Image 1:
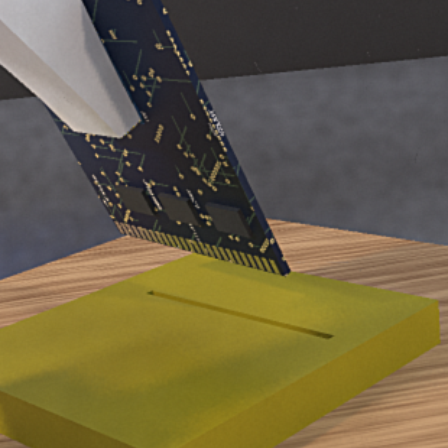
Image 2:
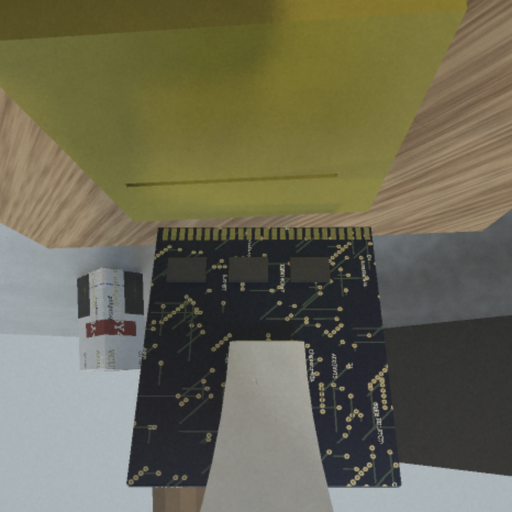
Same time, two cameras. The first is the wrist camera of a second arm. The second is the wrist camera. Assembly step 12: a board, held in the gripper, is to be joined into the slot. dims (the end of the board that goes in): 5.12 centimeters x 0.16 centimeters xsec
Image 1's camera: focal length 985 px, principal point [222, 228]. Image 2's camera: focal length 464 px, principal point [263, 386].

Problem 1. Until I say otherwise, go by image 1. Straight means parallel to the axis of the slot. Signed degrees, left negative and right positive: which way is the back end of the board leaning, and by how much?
-18°
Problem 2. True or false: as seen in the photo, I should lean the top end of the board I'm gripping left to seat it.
False
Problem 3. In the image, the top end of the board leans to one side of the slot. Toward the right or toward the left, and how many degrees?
Toward the left, 18°
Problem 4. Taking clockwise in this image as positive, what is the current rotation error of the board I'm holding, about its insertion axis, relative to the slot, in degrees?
+3°
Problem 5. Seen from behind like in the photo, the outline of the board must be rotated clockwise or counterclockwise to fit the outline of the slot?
counterclockwise
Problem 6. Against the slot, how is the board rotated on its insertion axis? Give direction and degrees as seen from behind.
Clockwise 3°
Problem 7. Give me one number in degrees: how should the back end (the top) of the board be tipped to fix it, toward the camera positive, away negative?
-18°
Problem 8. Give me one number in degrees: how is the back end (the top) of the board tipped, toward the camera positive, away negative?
+18°
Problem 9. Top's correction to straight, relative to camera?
18° away from the camera.
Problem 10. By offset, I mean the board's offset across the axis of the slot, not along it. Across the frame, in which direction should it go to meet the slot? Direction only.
right
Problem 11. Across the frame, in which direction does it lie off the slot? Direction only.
left
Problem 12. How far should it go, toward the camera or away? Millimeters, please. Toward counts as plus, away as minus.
+5.9 mm
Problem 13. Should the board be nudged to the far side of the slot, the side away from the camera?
No
